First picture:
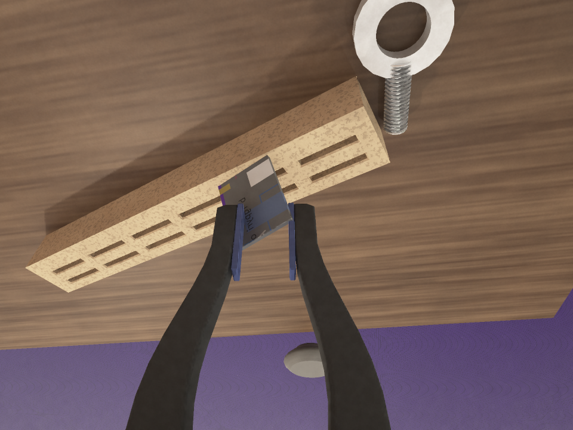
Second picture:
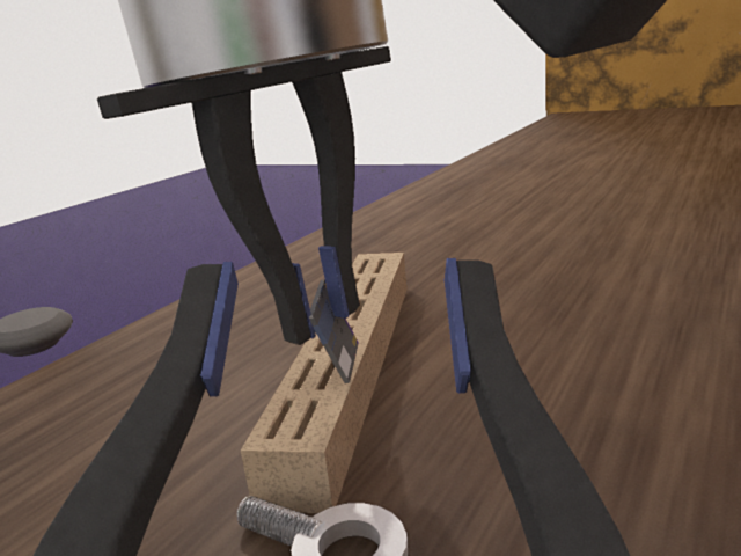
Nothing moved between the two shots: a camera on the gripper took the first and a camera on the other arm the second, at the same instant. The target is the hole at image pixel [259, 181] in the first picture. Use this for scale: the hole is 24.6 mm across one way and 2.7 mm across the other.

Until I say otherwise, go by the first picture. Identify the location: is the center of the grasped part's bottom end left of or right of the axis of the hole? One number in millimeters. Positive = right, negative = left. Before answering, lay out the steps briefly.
Leading end at (243, 171), hole at (259, 181)
Gap along the axis ≈ 4.0 mm
Pushed straight in, it lands at (244, 165)
Its miss has a component of 17.0 px left
Scale that way ≈ 2.44 px/mm
Offset = 17.0 / 2.44 = 7.0 mm
=> -7.0
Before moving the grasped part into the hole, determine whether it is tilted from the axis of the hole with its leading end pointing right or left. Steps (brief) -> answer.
Leading end at (243, 171)
30 mm back along its center line: (262, 232)
If it were straight, that would be at (233, 227)
The difference has a component of 28.7 px right
At about 2.92 px/mm, that's 28.7 / 2.92 = 9.8 mm
Its rear end leans asin(9.8 / 30) = 19° that way, so its leading end points left
=> left
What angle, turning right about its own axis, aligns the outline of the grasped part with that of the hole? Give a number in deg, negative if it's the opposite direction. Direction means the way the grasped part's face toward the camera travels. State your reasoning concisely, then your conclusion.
Across its leading end, its midline runs from (219, 187) to (268, 155)
Matched to the hole, that would run from (219, 187) to (268, 155)
So it's rolled about 0°
=> 0
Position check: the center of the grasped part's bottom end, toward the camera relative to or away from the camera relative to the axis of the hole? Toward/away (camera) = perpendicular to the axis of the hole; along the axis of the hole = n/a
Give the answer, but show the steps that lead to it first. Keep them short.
The first picture: leading end at (243, 171), hole at (259, 181)
The second picture: leading end at (352, 362), hole at (328, 373)
Let g be the gap along the axis, d the offset away from the first picture's camera, and s the offset to the right in the first picture
s ≈ -7.0 mm
In the first picture it looks -3.1 mm out along the axis: 0.65 g + 0.76 d + 0.03 s = -3.1
In the second picture it looks 2.4 mm out along the axis: 0.89 g + 0.39 d - 0.25 s = 2.4
Solving: g = 3.8 mm, d = -7.1 mm
=> toward
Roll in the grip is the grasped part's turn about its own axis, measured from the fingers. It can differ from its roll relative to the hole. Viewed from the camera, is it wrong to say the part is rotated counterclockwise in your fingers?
No
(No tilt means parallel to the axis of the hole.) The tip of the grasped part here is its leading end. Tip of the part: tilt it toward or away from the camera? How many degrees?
Away, 5°
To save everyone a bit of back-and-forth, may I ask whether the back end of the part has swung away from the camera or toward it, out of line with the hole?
Away
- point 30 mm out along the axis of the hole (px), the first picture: (252, 235)
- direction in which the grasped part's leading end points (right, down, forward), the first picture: [-0.28, -0.77, 0.58]
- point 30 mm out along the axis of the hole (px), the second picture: (318, 301)
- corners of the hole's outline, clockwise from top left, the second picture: (331, 358), (338, 358), (323, 389), (316, 389)
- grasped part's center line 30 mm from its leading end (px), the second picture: (318, 301)
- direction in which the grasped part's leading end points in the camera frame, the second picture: [0.39, 0.80, 0.45]
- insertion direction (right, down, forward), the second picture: [0.10, 0.94, 0.34]
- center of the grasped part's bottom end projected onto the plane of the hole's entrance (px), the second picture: (353, 372)
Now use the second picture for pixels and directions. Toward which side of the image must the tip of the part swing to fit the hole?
Left
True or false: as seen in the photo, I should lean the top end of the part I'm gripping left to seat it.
False
